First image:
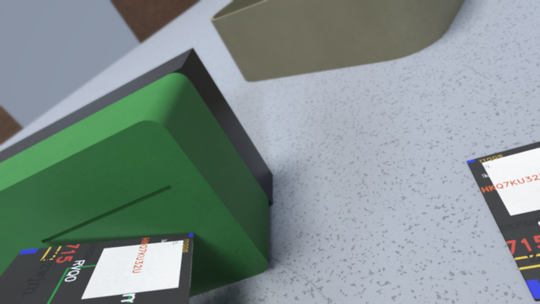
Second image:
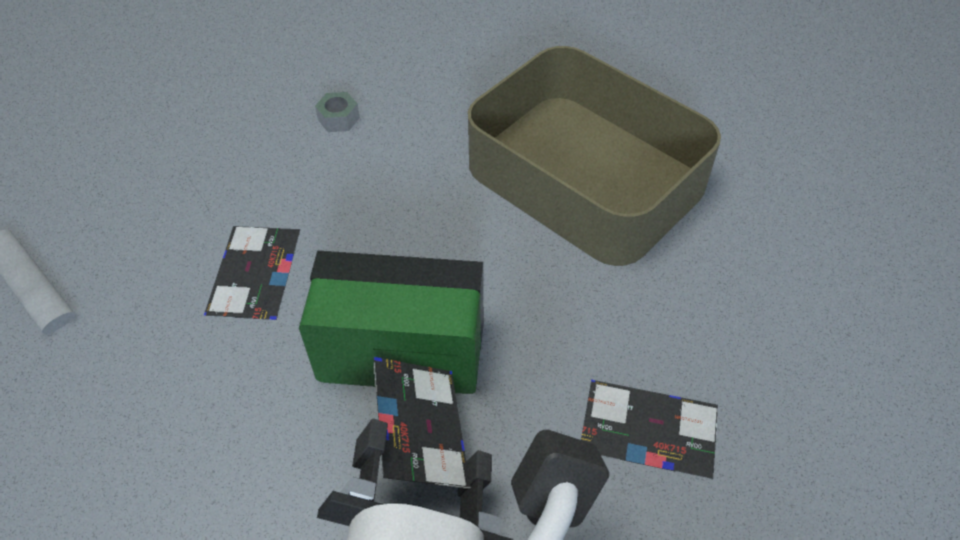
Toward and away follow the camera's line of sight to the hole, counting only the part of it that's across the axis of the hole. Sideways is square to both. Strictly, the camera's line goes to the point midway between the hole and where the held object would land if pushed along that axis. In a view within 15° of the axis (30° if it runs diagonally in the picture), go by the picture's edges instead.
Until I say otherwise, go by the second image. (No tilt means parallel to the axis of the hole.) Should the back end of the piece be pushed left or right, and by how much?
Left, 13°

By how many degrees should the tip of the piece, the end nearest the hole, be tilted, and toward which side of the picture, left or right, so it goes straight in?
13° to the right

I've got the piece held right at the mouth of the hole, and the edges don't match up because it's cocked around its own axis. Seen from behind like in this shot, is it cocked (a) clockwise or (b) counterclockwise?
a

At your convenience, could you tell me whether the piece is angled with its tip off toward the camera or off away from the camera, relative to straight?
Away

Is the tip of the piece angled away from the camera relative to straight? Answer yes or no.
yes

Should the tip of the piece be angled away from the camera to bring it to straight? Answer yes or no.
no

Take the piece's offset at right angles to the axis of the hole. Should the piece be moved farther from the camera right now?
No

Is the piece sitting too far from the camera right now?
Yes
